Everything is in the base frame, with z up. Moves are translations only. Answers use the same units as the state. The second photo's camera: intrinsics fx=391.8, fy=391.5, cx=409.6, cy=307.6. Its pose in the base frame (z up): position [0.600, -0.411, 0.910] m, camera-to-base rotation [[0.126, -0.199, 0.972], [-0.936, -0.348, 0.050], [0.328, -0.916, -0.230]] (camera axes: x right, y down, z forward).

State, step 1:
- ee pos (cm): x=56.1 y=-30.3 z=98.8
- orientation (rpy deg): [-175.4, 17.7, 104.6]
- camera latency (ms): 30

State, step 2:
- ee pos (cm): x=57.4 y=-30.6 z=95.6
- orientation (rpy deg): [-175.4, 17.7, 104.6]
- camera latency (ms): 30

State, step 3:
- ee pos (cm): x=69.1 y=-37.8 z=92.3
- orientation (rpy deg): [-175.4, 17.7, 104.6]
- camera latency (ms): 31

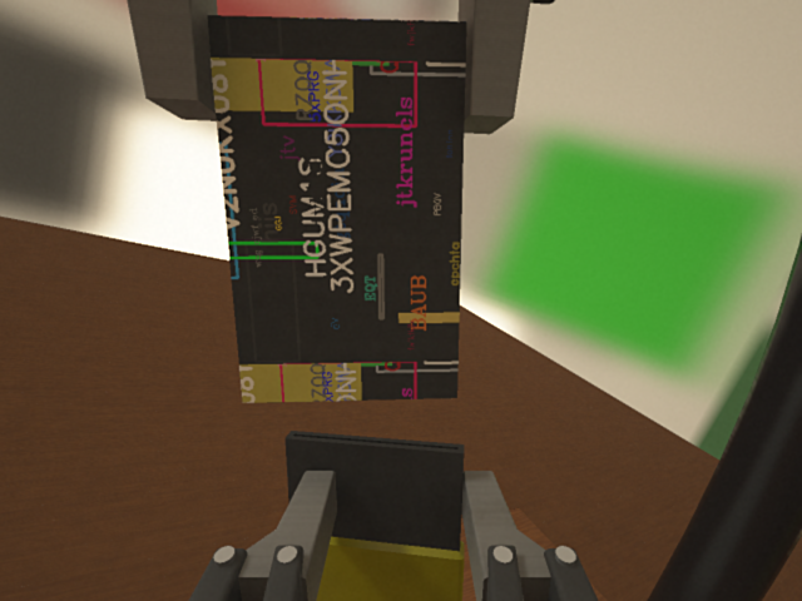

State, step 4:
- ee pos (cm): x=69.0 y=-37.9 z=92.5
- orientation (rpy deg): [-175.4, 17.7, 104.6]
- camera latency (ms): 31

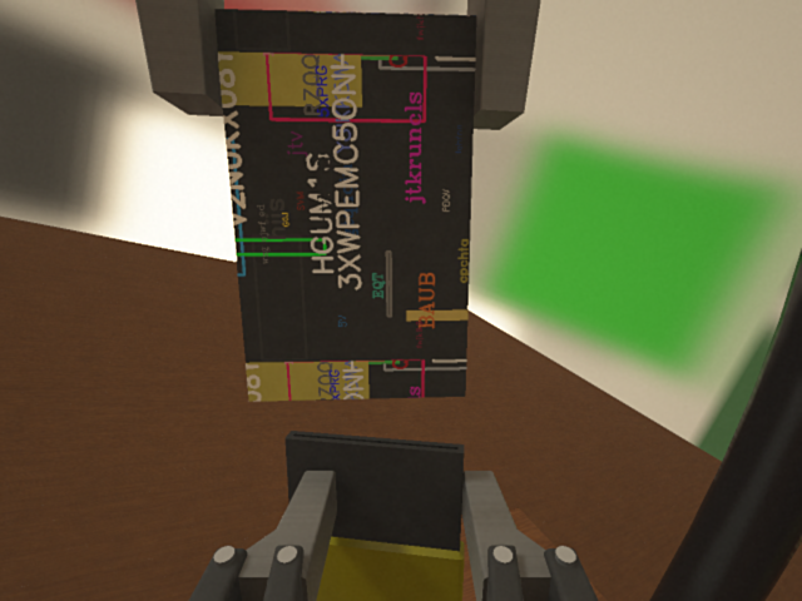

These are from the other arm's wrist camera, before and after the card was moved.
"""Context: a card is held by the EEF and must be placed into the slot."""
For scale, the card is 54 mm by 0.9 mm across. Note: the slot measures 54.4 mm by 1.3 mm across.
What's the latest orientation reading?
[-175.4, 17.7, 104.6]
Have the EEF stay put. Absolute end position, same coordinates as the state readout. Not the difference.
x=69.0 y=-37.9 z=92.5
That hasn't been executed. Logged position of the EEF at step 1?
x=56.1 y=-30.3 z=98.8
